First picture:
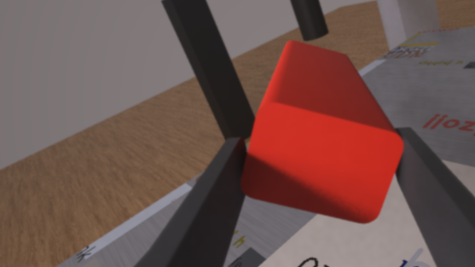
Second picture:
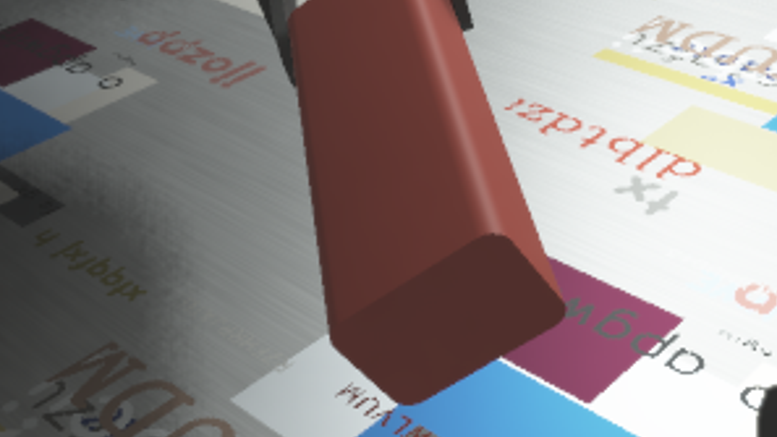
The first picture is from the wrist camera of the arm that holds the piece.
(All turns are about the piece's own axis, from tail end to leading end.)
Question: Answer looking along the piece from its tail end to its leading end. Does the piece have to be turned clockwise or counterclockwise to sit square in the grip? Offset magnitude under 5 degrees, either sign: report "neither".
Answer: counterclockwise
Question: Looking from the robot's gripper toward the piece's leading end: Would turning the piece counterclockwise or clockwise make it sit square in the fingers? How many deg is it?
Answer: 19 degrees counterclockwise
